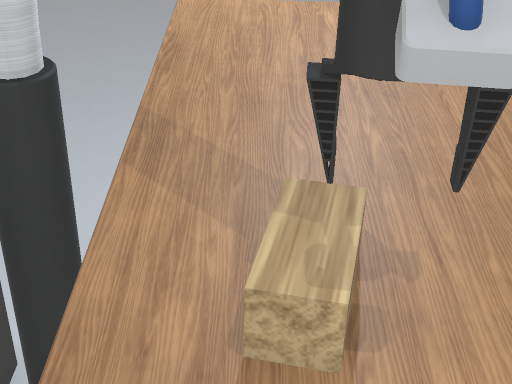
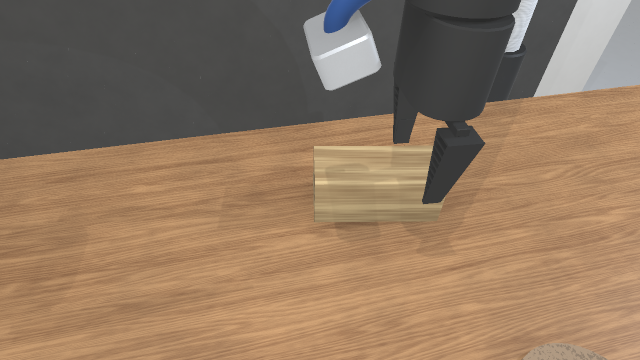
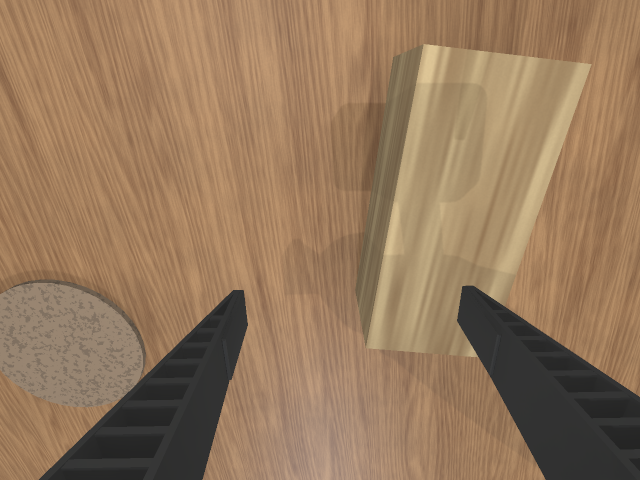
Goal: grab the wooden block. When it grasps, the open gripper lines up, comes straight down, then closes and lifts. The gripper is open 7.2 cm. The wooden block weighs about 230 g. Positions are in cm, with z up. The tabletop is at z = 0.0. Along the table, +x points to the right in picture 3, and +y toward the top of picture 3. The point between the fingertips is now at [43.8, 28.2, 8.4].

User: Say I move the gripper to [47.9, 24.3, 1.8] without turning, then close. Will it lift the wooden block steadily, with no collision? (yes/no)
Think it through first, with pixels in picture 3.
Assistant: Open fingertips: [348, 300] and [478, 297]
Their height above the table: 1.8 cm
Way in: clear.
The fingers overlap it by 3.5 cm from their tips.
Width at the pads: 5.9 cm
Once gripped, the pads press on it head-on.
Weight: about 230 g
Center of mass: [440, 208], 5.8 cm horizontally from the middle of where it's gripped
The pads can hold that.
Answer: yes
